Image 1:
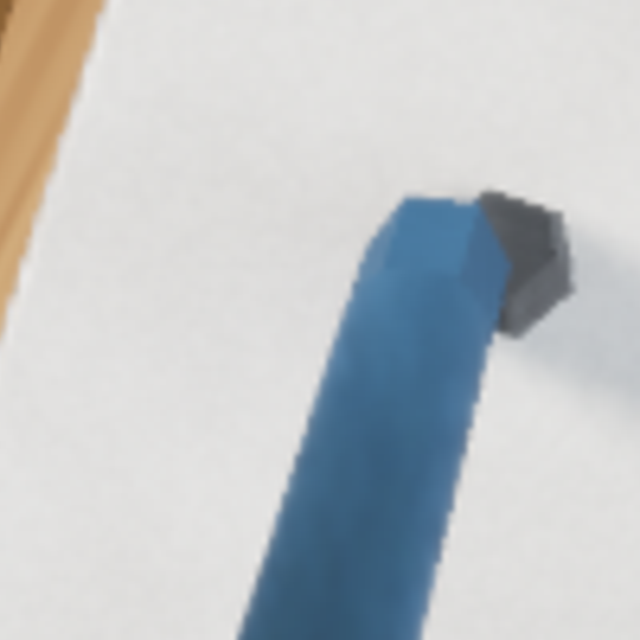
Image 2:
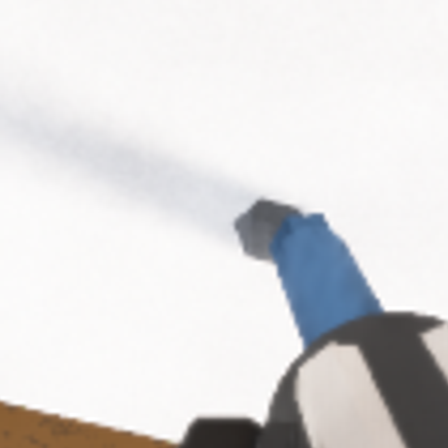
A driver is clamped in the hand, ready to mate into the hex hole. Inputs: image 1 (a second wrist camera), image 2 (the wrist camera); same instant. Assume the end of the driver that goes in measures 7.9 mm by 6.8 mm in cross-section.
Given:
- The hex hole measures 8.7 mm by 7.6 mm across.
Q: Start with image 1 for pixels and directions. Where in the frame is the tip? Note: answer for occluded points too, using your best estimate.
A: (438, 251)
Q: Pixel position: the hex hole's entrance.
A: (502, 264)
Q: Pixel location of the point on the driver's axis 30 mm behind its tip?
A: (360, 530)
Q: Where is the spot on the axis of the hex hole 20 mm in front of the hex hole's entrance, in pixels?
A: (545, 341)
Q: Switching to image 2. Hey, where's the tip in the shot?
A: (305, 244)
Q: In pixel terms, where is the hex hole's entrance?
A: (272, 232)
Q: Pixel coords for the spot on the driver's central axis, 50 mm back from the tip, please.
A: (360, 363)
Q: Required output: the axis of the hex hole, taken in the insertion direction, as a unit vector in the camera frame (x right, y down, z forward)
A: [-0.04, -0.50, 0.86]
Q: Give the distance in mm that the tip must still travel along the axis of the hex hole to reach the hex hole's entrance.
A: 1 mm
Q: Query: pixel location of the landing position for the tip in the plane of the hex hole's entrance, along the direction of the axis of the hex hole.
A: (306, 239)
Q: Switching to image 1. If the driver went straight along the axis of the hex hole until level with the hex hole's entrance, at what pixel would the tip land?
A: (436, 247)
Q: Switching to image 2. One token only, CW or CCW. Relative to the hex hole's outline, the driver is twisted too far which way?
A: CCW
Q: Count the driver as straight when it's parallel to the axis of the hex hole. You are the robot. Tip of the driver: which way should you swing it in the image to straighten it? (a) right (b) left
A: a
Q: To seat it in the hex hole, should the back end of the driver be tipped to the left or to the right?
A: left
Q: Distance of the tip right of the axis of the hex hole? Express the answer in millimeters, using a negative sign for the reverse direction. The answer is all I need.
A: 4
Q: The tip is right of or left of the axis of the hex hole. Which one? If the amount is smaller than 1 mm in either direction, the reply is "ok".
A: right
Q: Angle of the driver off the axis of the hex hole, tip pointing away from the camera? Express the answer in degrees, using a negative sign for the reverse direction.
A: 17.9
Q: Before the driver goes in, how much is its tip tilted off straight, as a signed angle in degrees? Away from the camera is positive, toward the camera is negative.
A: +17.9°
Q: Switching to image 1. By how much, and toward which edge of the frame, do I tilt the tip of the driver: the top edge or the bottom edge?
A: 15.2° toward the bottom edge
